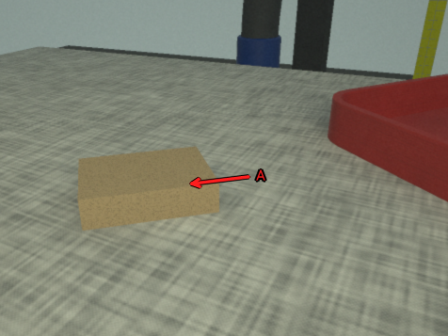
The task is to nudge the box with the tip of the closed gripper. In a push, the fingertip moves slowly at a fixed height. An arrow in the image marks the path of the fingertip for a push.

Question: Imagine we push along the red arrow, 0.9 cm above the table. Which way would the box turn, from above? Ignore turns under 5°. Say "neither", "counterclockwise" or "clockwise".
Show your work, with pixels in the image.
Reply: The push goes from (248, 176) to (191, 183).
In the image, it goes mostly left.
The center of mass is at (145, 184).
The push's line passes through the center of mass.
Pushing left, through the center of mass, slides it with almost no turn.
Answer: neither
